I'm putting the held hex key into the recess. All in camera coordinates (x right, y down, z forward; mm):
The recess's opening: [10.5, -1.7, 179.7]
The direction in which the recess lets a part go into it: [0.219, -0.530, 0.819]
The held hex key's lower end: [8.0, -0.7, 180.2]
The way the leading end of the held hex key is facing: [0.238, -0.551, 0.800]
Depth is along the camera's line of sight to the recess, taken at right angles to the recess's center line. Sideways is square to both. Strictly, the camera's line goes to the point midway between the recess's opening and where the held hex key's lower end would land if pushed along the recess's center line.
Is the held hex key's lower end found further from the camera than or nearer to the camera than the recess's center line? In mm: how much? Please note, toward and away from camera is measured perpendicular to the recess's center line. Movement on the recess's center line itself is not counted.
Further, 2 mm
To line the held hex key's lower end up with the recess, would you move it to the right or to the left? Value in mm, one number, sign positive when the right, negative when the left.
2
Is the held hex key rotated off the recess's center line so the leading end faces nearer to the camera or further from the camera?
Nearer
